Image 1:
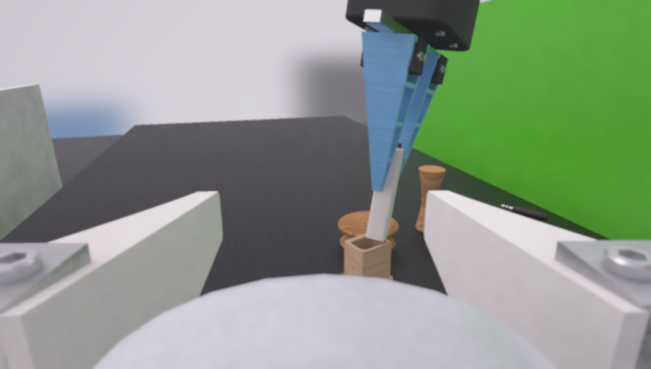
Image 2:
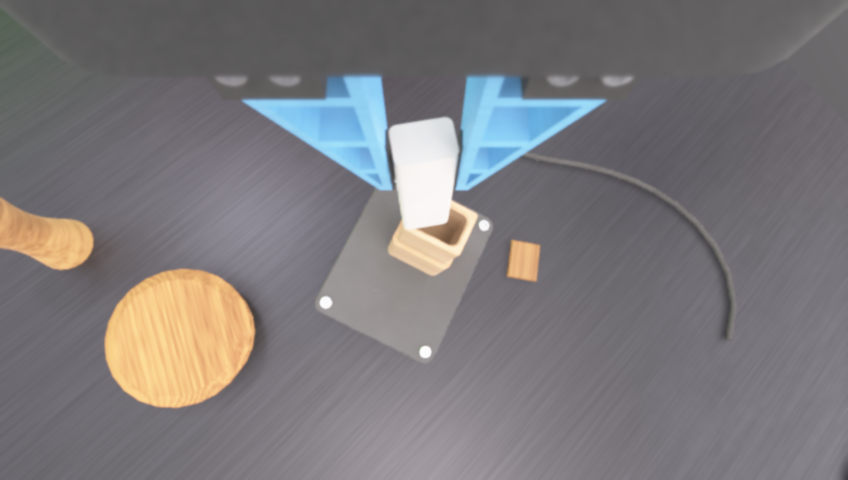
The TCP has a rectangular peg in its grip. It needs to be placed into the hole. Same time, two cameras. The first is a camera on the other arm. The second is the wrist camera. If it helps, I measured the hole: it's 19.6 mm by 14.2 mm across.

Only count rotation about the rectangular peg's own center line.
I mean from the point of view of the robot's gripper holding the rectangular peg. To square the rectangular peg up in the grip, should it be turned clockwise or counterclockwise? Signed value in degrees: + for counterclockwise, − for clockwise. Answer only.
-10
